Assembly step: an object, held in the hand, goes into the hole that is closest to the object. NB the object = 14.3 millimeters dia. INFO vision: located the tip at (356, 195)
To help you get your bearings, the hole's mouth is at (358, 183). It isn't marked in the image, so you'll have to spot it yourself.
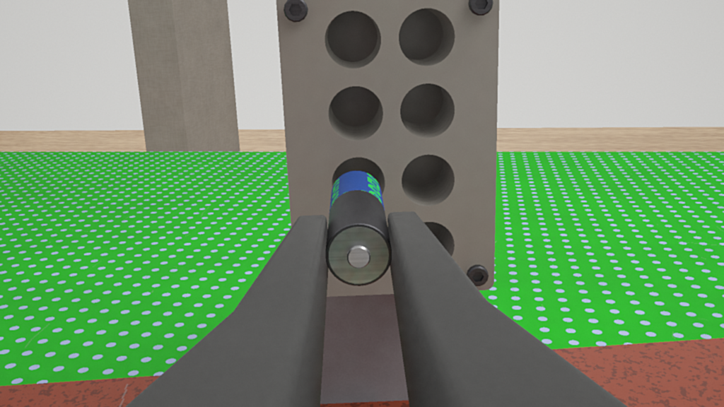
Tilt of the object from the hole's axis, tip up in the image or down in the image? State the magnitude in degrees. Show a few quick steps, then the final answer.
Tip at (356, 195)
50 mm back along its center line: (358, 255)
If it were straight, that would be at (358, 255)
The difference has a component of 0.1 px up in the image
At about 4.41 px/mm, that's 0.1 / 4.41 = 0.0 mm
Its back end leans asin(0.0 / 50) = 0° that way
Answer: 0°
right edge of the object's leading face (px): (381, 194)
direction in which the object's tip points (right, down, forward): [-0.02, -0.27, 0.96]
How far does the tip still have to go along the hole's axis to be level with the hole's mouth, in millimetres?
Unclear when looking along the axis: probably 0 to 22 mm. A side view would help.
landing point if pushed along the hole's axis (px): (355, 182)
